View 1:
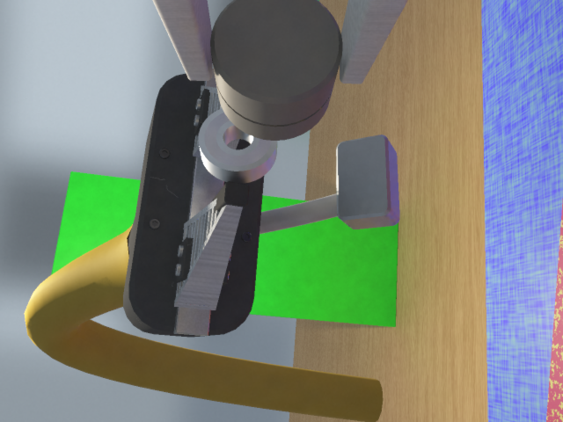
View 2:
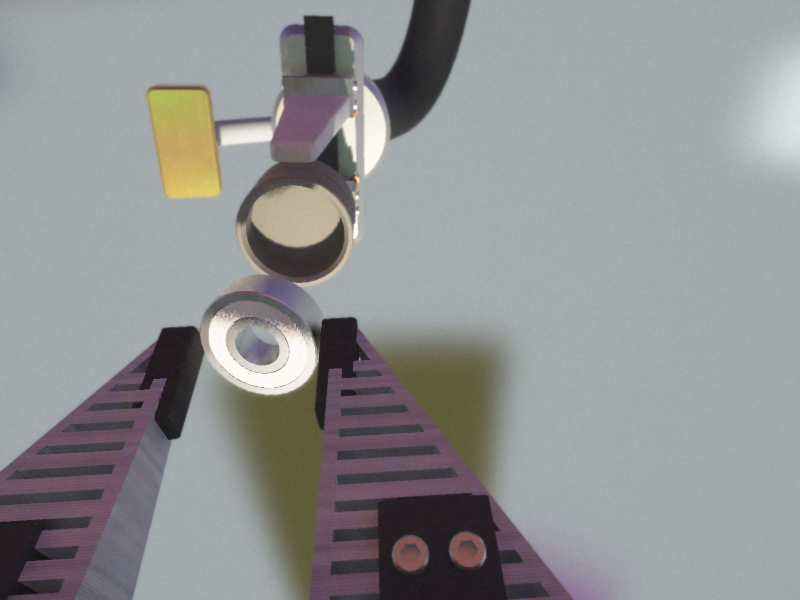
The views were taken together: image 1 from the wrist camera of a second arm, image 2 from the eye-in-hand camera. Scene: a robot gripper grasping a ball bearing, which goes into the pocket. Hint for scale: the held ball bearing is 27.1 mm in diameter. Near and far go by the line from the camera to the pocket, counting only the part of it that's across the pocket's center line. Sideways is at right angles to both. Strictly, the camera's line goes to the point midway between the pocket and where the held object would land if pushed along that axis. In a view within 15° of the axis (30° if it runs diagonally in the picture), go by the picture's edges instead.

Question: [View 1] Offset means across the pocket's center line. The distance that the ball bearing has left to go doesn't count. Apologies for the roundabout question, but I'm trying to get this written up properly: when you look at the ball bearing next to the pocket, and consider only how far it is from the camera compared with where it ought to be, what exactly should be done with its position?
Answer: Move it farther from the camera
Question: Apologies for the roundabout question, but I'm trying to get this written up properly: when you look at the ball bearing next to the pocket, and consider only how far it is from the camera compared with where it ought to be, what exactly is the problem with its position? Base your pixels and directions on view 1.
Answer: It's too close to the camera
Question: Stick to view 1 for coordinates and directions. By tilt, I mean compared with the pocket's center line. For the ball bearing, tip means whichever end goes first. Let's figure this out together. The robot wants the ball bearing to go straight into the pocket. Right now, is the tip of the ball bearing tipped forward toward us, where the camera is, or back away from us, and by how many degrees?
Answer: Back away from us, 11 degrees.
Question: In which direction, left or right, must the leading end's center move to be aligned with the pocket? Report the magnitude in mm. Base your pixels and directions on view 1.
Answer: Right, 12 mm
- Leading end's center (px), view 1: (238, 137)
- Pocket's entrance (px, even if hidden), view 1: (274, 88)
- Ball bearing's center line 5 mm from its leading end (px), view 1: (238, 145)
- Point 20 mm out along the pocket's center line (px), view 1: (273, 118)
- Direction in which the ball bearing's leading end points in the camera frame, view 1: [0.03, -0.44, -0.90]
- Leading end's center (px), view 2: (271, 326)
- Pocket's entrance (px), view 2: (295, 235)
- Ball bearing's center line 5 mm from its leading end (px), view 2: (263, 337)
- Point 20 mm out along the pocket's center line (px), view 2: (284, 264)
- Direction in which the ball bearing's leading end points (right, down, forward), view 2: [0.14, -0.46, 0.88]
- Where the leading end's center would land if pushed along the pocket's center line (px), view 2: (289, 273)
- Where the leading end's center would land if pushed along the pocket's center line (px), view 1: (233, 95)
